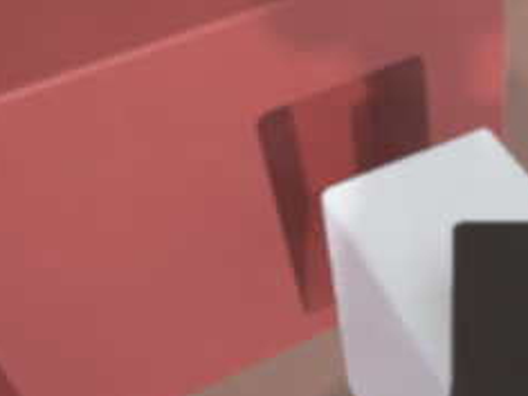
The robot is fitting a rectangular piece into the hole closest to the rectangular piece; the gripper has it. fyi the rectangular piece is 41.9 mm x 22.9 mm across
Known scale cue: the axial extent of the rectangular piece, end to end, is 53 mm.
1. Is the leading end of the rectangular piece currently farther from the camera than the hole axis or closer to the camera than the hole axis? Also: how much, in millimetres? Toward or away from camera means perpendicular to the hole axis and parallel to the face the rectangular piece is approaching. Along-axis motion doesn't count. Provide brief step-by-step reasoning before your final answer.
Leading end at [410, 263], hole at [359, 195]
Gap along the axis ≈ 14.4 mm
Pushed straight in, it lands at [365, 196]
Its miss has a component of 3.6 px farther from the camera
Scale that way ≈ 4.41 px/mm
Offset = 3.6 / 4.41 = 0.8 mm
=> Farther, 0.8 mm
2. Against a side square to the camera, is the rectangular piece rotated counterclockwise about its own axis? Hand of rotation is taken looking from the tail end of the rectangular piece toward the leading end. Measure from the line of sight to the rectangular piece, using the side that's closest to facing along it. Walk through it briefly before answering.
Across its leading end, its midline runs from [340, 293] to [476, 234]
Square to the camera, that would run from [347, 307] to [473, 219]
So it's rolled about 19° clockwise
=> No
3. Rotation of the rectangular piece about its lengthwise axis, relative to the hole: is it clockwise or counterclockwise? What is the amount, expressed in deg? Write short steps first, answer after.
Across its leading end, its midline runs from [340, 293] to [476, 234]
Matched to the hole, that would run from [341, 295] to [476, 232]
So it's rolled about 3° clockwise
=> Clockwise, 3°
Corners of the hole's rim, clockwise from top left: [253, 117], [423, 52], [439, 254], [305, 317]
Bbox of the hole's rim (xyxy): [253, 52, 439, 317]
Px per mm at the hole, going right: 6.9
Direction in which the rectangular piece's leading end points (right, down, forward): [-0.49, -0.60, 0.63]
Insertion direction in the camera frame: [-0.49, -0.60, 0.63]
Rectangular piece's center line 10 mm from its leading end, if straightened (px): [446, 315]
